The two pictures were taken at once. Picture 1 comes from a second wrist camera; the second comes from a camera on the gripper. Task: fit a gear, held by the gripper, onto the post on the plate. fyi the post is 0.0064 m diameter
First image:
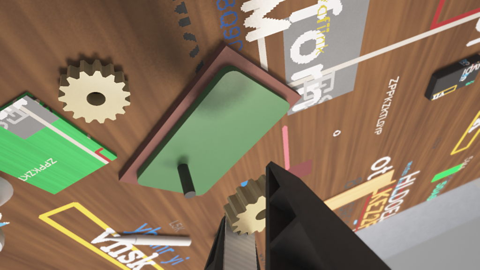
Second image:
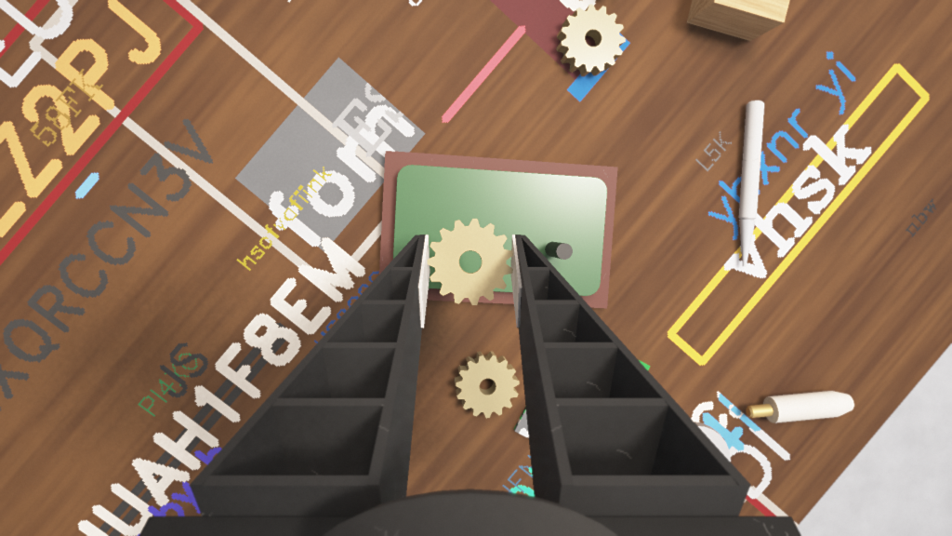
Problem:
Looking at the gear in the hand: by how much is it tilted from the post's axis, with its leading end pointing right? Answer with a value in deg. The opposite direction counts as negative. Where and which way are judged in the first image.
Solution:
-6

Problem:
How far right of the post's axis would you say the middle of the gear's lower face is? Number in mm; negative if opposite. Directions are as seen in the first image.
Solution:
28

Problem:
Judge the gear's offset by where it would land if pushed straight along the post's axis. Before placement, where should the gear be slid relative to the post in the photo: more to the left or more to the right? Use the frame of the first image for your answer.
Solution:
It should be slid more to the left.

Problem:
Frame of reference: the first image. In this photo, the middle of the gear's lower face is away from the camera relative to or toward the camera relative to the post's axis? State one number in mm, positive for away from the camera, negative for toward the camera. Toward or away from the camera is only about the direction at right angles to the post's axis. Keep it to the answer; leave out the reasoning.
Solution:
-29

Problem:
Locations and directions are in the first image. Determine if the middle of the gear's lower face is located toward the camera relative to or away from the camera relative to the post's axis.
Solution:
Toward
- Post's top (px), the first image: (190, 195)
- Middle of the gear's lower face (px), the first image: (253, 197)
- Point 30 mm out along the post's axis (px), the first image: (204, 246)
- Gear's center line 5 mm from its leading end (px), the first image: (259, 206)
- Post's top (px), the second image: (564, 251)
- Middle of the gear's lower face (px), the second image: (470, 261)
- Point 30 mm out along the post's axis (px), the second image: (587, 255)
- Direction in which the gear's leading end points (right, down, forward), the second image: [0.00, -0.02, 1.00]
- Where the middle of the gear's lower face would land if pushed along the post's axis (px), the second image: (462, 256)
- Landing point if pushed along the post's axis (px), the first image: (230, 145)

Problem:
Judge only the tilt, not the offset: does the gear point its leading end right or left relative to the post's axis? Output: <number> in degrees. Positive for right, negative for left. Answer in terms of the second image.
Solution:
6

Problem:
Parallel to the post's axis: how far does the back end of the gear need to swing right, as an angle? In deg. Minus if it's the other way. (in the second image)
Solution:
6

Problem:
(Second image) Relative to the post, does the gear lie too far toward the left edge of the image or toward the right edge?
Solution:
It lies too far toward the left edge.

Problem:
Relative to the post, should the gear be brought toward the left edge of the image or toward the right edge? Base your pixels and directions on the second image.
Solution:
It should be brought toward the right edge.
